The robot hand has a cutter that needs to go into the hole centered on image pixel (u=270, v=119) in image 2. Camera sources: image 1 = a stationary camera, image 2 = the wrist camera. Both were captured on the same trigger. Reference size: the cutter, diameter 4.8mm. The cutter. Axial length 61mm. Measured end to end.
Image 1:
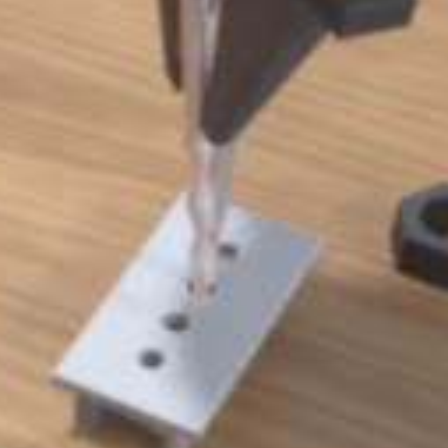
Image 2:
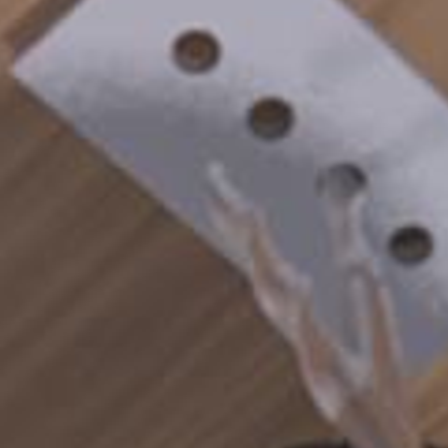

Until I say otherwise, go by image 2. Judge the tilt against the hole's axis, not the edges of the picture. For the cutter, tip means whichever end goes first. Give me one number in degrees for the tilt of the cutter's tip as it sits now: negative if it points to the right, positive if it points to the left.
+18°

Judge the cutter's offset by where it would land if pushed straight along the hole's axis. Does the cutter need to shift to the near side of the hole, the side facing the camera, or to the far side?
near

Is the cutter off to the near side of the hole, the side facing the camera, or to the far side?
far

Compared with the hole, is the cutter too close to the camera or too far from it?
Too far

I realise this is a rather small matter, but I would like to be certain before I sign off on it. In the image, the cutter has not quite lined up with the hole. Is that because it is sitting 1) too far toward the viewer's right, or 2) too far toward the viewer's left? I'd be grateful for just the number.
2
